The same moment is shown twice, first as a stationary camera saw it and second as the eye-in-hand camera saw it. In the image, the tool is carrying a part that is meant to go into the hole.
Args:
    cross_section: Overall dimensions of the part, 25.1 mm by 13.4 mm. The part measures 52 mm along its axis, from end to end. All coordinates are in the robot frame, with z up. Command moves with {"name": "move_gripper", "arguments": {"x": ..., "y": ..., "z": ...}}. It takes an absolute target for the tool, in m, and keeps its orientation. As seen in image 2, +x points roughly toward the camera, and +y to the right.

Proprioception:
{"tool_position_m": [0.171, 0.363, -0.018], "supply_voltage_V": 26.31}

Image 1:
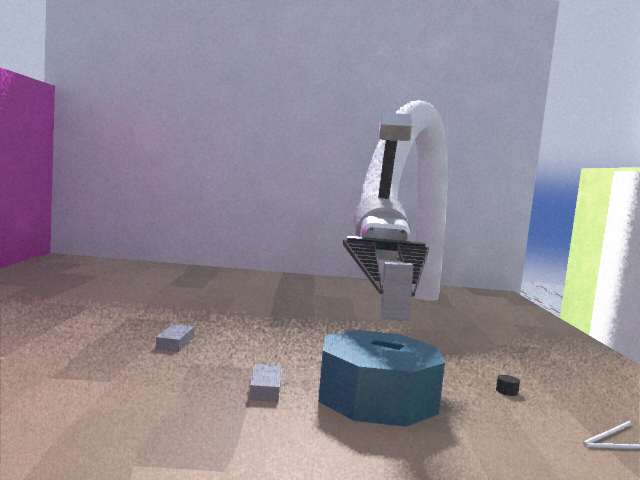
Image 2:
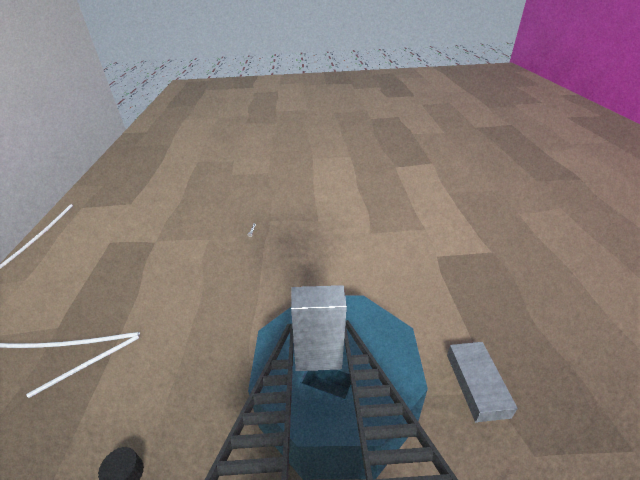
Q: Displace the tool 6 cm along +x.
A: {"name": "move_gripper", "arguments": {"x": 0.231, "y": 0.363, "z": -0.018}}
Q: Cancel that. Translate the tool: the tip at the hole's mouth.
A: {"name": "move_gripper", "arguments": {"x": 0.169, "y": 0.368, "z": -0.042}}
